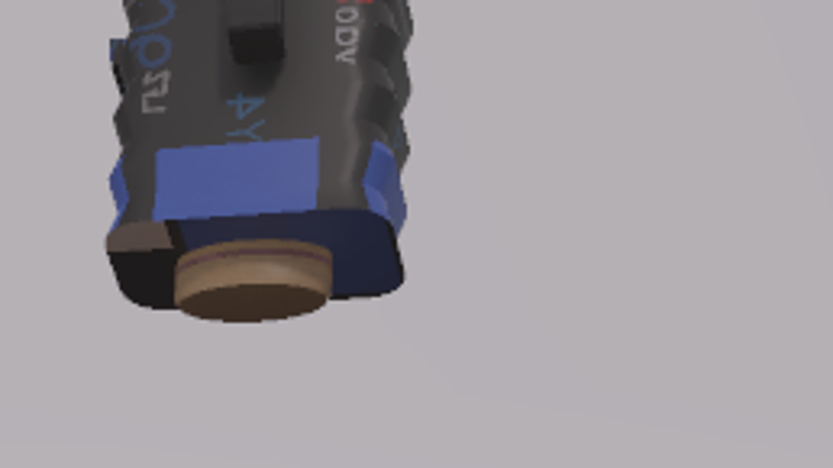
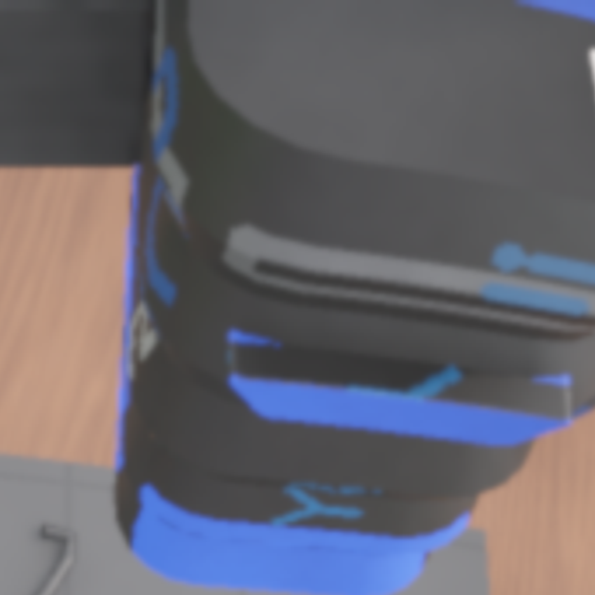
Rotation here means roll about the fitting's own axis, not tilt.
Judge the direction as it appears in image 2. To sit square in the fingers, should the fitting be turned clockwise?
no
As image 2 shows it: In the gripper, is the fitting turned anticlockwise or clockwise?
clockwise
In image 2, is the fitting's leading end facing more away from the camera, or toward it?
away
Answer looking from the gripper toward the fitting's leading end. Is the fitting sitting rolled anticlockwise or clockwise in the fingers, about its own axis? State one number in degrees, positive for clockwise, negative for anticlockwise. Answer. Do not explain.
4
